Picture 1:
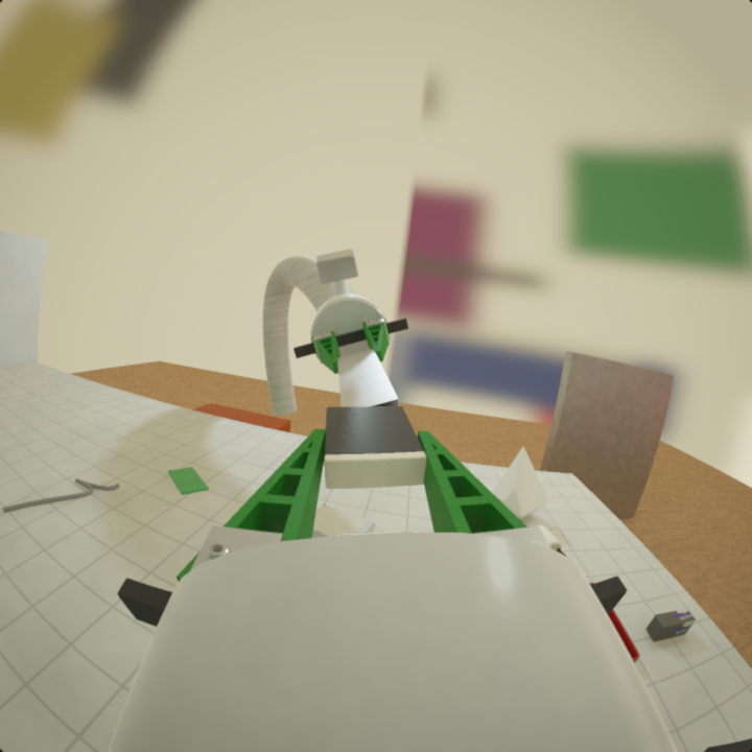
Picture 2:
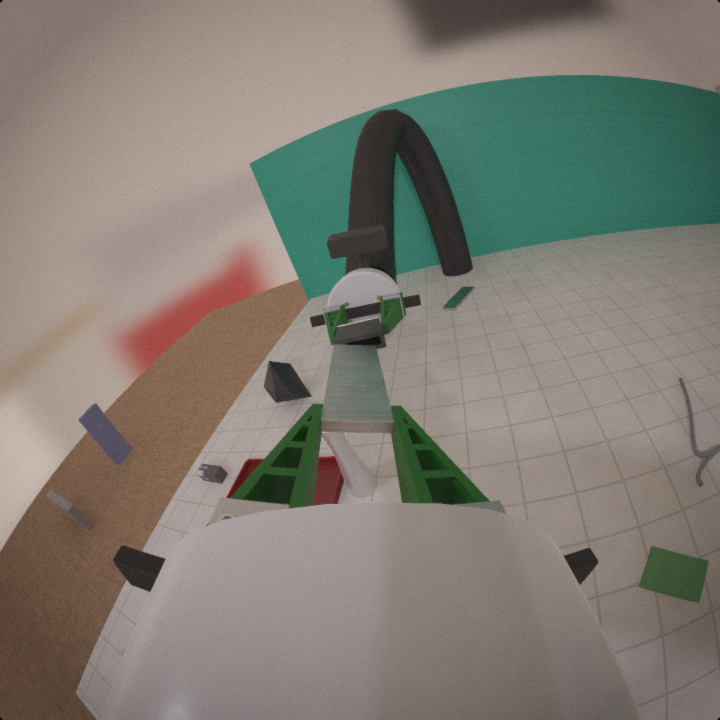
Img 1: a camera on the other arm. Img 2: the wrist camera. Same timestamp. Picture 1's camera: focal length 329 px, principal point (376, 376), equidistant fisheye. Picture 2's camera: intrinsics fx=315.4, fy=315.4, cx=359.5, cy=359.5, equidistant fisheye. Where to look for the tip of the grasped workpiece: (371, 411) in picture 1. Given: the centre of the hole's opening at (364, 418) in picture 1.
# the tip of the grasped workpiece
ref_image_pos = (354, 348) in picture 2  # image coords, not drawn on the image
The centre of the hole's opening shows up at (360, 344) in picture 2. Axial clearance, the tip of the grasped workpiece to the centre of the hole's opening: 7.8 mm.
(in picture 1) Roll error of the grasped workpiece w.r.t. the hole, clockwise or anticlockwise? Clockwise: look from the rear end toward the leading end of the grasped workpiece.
clockwise

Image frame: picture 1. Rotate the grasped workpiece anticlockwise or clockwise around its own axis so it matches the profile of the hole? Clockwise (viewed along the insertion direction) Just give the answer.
anticlockwise

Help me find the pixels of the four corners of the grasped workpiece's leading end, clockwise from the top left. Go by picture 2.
(333, 344), (375, 345), (375, 353), (333, 351)

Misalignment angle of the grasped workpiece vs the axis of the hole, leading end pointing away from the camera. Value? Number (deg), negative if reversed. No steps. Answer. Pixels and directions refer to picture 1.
0.3

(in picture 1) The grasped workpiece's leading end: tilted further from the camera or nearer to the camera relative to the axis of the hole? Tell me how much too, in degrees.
further, 0.3°

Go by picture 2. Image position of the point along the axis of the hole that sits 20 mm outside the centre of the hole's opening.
(360, 353)

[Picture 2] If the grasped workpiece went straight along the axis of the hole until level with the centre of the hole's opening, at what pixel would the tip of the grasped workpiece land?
(354, 345)

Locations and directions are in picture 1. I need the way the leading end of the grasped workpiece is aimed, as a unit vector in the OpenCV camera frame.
[0.13, 0.32, -0.94]

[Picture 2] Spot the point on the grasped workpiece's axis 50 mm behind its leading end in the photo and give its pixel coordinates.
(355, 377)

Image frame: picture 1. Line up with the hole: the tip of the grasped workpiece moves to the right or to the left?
left

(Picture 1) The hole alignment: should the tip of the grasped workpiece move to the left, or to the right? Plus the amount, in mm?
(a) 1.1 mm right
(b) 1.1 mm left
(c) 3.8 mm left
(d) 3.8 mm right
c

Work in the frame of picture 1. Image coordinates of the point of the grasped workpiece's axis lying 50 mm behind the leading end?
(361, 377)

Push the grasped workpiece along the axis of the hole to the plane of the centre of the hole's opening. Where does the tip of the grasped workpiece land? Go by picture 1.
(372, 418)

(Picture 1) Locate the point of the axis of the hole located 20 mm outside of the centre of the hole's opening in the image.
(361, 401)
